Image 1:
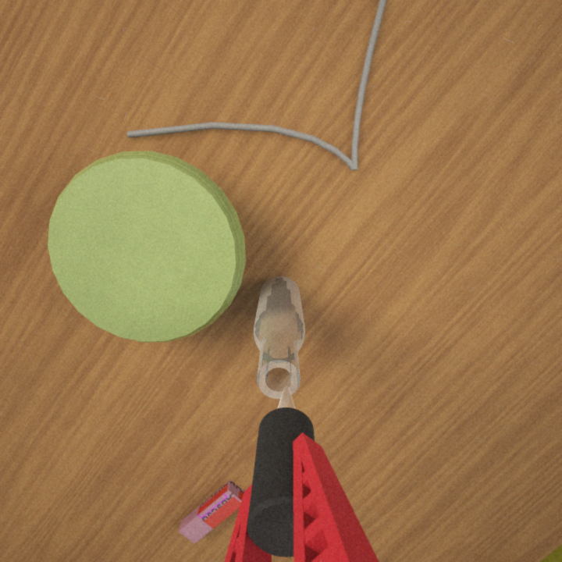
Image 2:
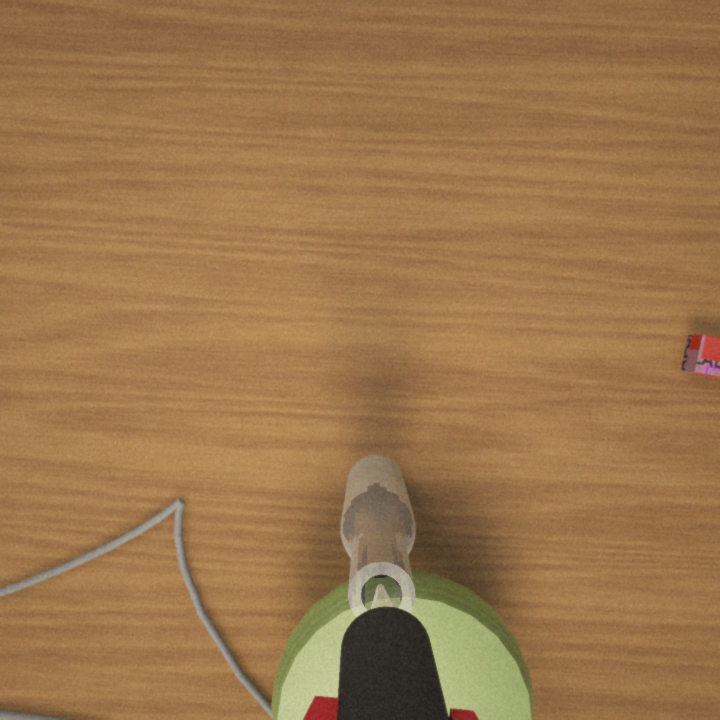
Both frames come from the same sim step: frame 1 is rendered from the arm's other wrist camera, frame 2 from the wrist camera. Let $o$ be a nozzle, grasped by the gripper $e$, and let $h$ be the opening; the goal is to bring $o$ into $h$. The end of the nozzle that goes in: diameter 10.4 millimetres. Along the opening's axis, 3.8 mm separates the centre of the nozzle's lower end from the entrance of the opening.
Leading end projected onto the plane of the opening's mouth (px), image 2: (380, 581)
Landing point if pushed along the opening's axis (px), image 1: (286, 383)
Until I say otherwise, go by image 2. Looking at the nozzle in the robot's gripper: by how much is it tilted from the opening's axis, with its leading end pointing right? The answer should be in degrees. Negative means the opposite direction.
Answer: -1
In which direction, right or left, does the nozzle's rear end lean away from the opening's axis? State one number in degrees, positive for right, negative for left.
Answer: +1
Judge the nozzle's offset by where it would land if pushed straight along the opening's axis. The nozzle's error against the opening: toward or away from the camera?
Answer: Toward
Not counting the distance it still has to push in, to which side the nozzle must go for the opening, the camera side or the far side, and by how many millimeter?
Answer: To the far side, 4 mm.
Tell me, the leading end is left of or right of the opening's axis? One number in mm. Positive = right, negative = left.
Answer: 0
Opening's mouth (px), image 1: (278, 379)
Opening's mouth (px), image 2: (381, 595)
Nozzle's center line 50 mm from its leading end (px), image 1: (285, 485)
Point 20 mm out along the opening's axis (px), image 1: (278, 407)
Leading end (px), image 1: (286, 388)
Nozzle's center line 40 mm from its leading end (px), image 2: (390, 696)
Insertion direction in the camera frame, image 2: [0.01, -0.01, 1.00]
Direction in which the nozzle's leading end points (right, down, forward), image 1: [0.01, -0.28, 0.96]
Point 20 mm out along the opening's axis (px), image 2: (384, 638)
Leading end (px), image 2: (380, 588)
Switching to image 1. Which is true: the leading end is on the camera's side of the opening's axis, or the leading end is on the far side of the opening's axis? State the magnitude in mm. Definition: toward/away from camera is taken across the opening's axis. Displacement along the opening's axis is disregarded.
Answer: Far side, 2 mm
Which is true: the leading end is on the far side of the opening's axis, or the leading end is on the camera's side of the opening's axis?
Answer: Far side
